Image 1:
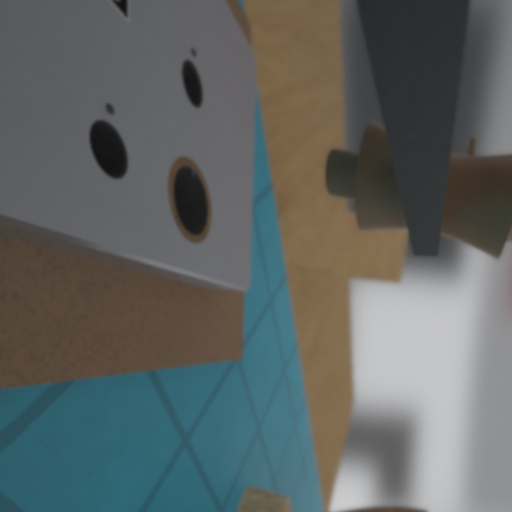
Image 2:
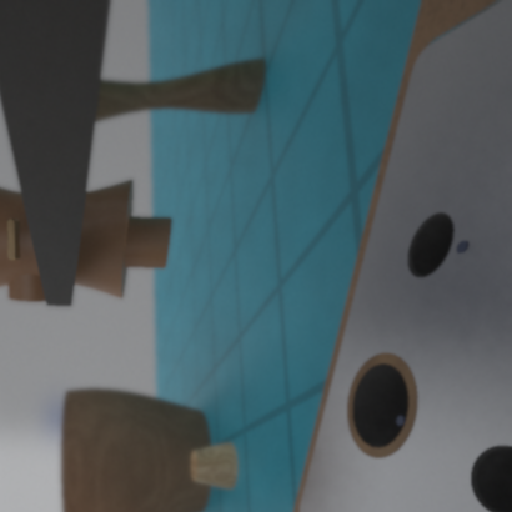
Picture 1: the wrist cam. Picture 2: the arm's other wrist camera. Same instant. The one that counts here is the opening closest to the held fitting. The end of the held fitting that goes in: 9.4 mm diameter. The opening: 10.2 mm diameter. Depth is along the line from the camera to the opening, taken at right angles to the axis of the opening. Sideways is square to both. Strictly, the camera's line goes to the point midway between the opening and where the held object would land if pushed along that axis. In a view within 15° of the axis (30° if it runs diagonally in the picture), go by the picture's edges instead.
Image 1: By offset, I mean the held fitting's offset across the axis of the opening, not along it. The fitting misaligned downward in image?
No

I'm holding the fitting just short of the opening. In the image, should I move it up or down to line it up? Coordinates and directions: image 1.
down

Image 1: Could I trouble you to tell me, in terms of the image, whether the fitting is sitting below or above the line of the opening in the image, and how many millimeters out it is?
Above, 0.7 mm

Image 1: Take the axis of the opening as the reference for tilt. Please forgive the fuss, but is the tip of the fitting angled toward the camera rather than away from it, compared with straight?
No

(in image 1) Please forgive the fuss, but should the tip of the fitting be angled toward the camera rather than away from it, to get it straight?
Yes

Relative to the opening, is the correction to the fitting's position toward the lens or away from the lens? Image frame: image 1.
Away from the lens

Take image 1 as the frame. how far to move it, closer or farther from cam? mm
farther, 2.7 mm

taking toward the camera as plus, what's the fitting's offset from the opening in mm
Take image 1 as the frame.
+2.7 mm

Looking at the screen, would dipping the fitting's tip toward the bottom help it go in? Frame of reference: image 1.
Yes

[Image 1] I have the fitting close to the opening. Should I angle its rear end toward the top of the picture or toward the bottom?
Top

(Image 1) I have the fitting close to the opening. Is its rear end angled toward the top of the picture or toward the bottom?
Bottom
